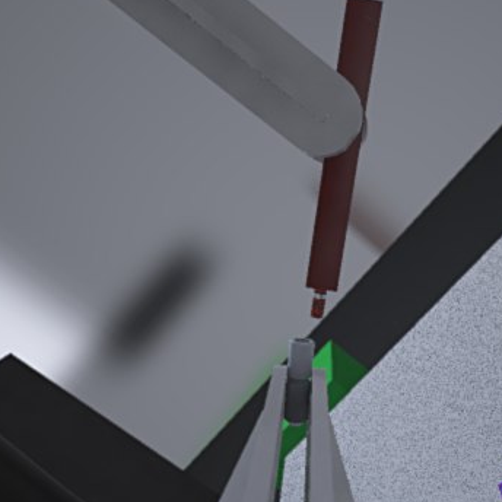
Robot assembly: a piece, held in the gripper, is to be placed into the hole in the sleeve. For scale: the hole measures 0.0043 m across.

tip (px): [316, 316]
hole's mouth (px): [302, 340]
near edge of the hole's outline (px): [301, 342]
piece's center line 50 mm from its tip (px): [343, 137]
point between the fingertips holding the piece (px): [355, 144]
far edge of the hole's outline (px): [302, 338]
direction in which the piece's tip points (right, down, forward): [-0.15, 0.97, 0.20]
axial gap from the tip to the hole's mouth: 5.6 mm
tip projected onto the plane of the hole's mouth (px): [315, 335]
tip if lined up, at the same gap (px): [303, 320]
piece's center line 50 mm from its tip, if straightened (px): [332, 138]
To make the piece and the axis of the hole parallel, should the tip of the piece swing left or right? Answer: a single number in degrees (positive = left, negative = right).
-3
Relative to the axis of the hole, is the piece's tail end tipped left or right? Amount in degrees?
right, 3°
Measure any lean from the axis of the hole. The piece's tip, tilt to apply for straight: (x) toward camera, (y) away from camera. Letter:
x
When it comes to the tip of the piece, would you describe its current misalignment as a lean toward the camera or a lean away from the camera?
Away
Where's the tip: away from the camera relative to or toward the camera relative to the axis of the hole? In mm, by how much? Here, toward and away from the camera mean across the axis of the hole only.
away, 6.9 mm
